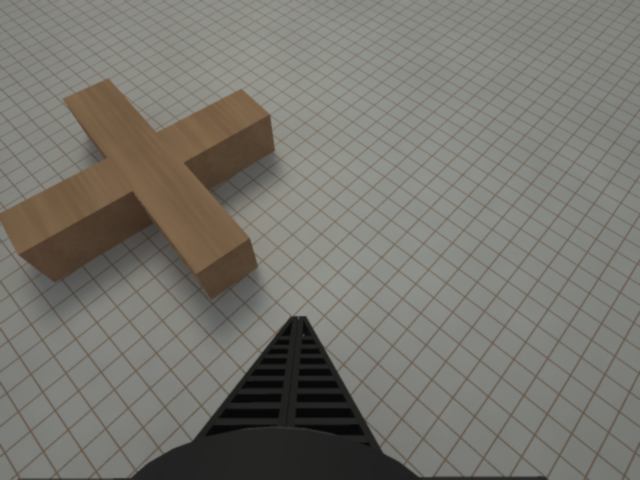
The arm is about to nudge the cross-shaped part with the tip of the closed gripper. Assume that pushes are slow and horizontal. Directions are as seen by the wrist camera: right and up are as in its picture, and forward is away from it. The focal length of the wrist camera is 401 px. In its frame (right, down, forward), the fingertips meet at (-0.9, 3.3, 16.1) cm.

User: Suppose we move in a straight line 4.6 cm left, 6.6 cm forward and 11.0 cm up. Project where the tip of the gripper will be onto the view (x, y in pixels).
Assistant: (223, 104)

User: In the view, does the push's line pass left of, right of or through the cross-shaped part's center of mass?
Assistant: Right of it

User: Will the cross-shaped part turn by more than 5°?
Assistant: Yes
